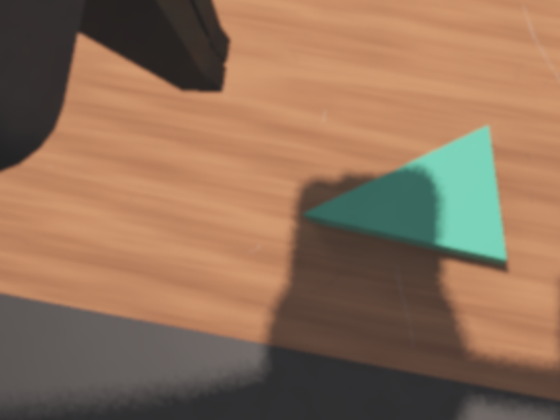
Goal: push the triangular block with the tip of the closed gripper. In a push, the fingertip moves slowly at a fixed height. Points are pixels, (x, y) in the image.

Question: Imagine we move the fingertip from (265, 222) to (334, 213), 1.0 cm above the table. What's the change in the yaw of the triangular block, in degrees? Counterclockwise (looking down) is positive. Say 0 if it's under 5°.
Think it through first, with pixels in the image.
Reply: In the image, it goes mostly right.
The center of mass is at (433, 202).
The push's line passes through the center of mass.
Pushing right, through the center of mass, slides it with almost no turn.
Answer: 0
